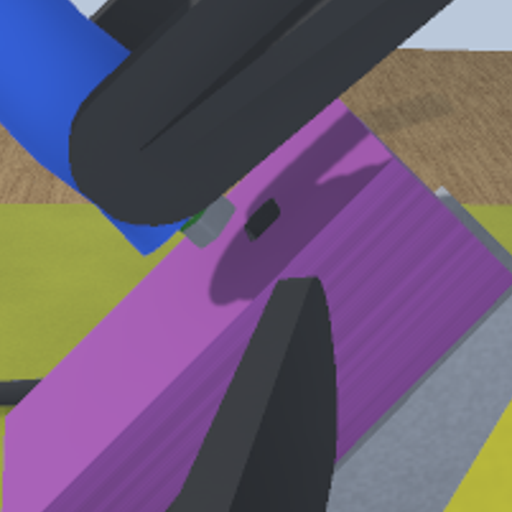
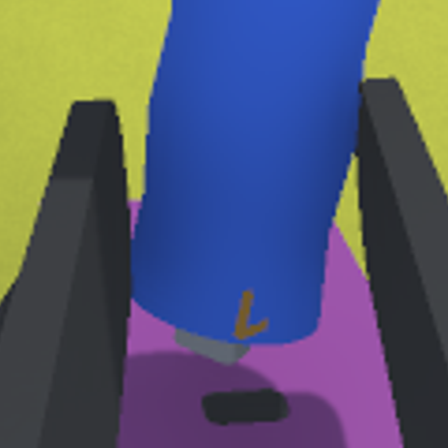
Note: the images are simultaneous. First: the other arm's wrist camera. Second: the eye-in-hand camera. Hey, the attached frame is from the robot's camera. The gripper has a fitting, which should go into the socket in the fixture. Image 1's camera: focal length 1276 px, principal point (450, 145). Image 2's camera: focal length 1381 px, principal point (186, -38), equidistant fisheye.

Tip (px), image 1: (218, 228)
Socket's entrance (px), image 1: (262, 219)
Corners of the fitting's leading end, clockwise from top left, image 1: (219, 219), (239, 205), (218, 238), (198, 252)
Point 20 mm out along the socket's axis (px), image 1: (145, 114)
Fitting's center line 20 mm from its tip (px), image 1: (97, 117)
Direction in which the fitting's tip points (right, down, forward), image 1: [0.68, 0.68, 0.27]
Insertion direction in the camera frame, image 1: [0.64, 0.65, 0.41]
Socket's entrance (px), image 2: (245, 406)
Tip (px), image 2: (211, 346)
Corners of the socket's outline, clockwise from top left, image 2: (200, 394), (280, 388), (291, 418), (208, 424)
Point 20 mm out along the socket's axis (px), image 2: (251, 202)
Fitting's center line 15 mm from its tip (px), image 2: (238, 195)
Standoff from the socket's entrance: 4.1 mm
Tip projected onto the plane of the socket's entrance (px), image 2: (210, 384)
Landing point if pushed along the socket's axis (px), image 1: (242, 249)
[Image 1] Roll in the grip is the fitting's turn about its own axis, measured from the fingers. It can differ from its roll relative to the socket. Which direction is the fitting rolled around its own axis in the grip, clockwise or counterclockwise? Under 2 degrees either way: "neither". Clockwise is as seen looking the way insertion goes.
Clockwise
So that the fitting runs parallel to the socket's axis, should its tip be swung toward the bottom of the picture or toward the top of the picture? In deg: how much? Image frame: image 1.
1 degree up
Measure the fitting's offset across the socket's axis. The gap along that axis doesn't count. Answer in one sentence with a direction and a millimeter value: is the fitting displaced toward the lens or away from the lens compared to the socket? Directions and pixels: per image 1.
It is displaced 1.9 mm toward the lens.
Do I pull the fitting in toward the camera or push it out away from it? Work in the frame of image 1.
Push it out away from the camera, 1.9 mm.
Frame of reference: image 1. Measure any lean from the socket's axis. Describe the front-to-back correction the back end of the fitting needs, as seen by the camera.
Leaning toward the camera
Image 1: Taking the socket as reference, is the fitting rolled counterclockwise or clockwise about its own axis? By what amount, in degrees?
38 degrees clockwise
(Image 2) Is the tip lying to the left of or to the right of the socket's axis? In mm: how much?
3.1 mm left
